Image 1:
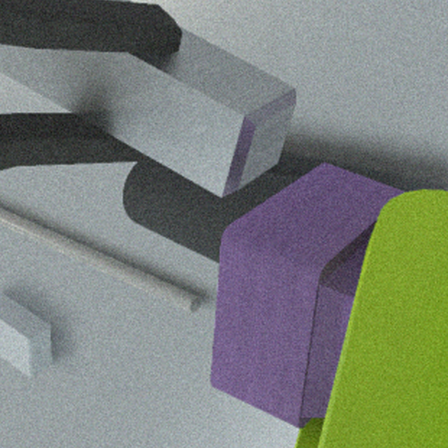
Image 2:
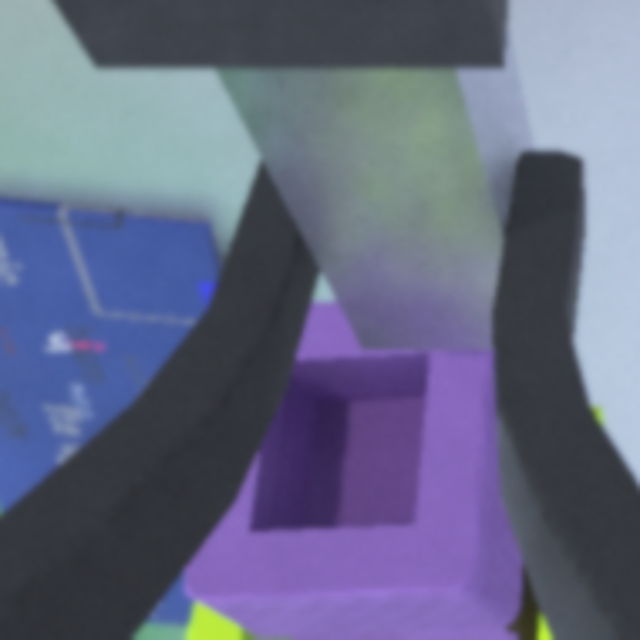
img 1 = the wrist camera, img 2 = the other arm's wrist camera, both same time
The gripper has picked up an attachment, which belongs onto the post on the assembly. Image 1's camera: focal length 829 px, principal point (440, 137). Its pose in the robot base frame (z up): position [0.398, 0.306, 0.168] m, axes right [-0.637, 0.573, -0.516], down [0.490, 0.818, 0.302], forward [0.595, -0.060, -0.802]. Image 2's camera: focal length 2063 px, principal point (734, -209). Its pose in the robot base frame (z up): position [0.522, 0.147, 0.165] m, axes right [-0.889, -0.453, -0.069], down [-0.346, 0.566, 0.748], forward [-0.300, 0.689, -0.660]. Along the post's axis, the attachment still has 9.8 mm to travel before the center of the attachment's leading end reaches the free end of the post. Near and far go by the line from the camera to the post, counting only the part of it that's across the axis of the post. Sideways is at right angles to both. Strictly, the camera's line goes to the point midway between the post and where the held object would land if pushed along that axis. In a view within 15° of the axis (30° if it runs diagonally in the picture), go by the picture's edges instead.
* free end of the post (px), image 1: (267, 145)
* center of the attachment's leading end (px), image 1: (270, 269)
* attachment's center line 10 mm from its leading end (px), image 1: (338, 297)
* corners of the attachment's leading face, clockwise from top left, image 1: (220, 228), (327, 158), (308, 299), (207, 391)
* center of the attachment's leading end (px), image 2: (341, 440)
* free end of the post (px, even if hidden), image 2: (457, 272)
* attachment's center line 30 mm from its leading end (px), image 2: (455, 539)
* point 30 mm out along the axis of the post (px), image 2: (495, 381)
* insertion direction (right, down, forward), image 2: [0.00, -0.52, -0.85]
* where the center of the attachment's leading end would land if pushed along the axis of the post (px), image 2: (319, 406)
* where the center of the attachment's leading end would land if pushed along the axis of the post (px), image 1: (207, 232)

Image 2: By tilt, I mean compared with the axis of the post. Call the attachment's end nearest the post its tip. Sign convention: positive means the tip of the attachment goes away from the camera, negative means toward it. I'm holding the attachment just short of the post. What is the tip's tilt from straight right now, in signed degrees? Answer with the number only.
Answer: 8

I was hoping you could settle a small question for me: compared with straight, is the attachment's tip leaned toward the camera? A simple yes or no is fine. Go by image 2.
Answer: No

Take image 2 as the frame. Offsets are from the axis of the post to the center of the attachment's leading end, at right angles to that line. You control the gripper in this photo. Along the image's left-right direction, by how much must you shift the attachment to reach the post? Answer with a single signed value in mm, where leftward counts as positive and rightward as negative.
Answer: -13 mm

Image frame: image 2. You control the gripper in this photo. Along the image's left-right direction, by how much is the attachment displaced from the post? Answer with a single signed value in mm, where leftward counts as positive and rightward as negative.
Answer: +13 mm

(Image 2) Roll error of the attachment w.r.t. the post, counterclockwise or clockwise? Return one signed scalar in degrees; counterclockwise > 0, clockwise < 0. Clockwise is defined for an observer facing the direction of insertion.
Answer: 0

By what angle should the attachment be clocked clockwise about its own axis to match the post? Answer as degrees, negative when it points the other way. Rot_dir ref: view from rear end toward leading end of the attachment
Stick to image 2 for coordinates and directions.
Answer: 0

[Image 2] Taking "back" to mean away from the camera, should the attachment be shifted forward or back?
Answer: back

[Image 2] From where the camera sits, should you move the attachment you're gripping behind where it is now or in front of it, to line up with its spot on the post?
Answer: Behind

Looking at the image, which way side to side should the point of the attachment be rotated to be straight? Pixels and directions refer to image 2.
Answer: Right
